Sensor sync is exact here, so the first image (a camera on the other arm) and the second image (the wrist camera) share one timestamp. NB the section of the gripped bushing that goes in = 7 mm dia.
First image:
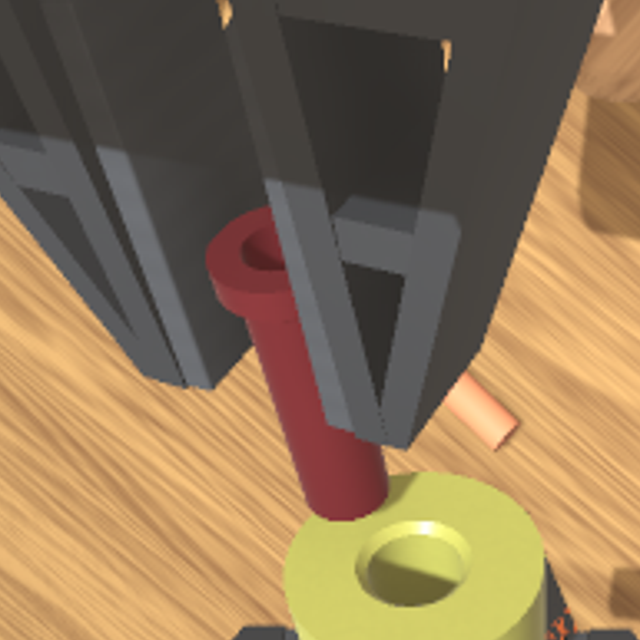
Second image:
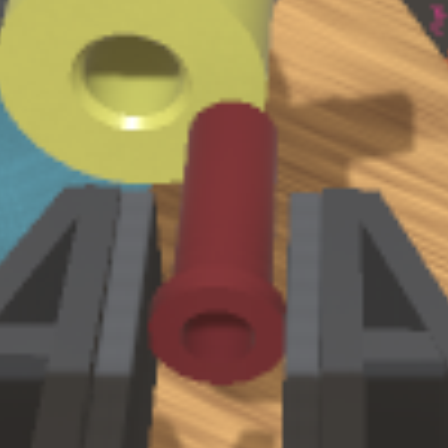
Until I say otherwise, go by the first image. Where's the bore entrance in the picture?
[413, 562]
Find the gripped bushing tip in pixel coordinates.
[347, 489]
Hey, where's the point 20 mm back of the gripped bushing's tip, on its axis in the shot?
[284, 267]
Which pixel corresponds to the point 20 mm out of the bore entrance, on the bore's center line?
[377, 343]
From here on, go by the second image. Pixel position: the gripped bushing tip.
[233, 137]
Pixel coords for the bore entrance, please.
[131, 83]
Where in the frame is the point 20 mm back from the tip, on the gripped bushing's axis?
[219, 321]
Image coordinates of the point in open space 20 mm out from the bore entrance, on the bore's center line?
[98, 273]
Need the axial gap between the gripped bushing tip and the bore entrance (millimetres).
1.8 mm
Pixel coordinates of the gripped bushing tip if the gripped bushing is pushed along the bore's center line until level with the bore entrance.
[234, 122]
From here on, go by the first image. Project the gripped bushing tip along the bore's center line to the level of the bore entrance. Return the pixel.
[351, 505]
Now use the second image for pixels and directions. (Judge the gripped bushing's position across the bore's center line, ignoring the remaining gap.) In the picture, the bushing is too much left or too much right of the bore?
Too much right
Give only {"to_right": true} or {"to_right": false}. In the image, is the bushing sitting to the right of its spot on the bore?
{"to_right": true}
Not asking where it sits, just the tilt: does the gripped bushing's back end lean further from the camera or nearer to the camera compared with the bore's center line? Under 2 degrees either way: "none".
Nearer
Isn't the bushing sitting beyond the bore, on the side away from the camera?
Yes
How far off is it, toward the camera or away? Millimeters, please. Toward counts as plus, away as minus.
-2.3 mm
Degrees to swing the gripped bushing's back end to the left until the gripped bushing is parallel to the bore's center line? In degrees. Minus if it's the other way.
0
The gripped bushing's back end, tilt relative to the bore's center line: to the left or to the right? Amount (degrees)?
0 degrees
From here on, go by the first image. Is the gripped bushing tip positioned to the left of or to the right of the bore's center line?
Left
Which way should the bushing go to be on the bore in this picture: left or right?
right
